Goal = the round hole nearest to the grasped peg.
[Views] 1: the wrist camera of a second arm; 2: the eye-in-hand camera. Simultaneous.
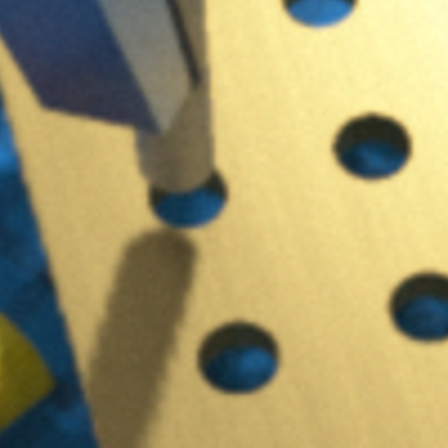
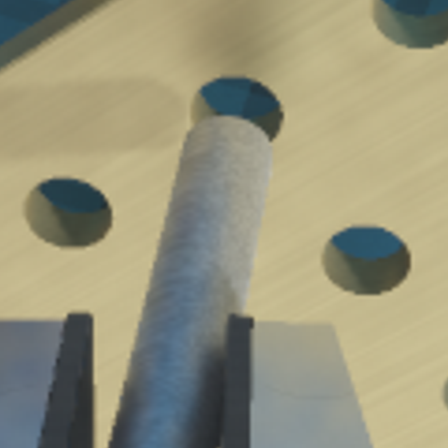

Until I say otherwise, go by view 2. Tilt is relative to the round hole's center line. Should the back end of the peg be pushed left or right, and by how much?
Right, 2°

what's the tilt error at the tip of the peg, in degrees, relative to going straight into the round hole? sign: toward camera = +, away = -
+3°

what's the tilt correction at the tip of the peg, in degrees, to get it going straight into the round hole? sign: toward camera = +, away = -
-3°

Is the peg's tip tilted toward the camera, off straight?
Yes.

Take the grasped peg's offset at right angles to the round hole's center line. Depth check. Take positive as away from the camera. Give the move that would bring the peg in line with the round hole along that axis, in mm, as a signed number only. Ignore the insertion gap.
+1

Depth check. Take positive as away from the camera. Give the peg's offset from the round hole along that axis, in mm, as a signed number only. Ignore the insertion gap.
-1
